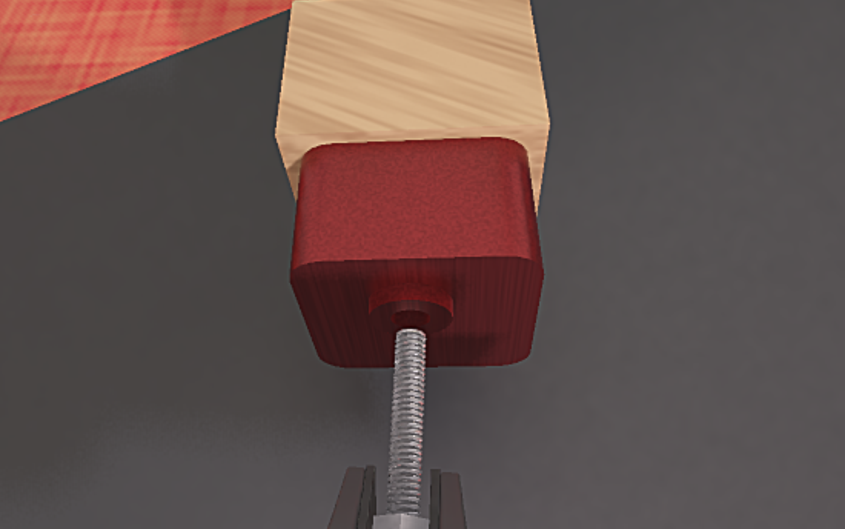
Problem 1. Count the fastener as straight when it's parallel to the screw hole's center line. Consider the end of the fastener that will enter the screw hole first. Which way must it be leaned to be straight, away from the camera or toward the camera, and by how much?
Toward the camera, 2.2°
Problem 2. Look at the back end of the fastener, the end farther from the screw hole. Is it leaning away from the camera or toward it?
Toward it
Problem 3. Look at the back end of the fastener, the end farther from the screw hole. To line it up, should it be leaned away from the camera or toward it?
Away
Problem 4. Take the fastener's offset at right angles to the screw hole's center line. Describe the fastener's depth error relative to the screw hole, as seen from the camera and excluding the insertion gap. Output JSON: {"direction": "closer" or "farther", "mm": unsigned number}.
{"direction": "farther", "mm": 2.2}
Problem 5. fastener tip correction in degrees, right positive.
-3.1
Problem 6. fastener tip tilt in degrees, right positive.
3.1
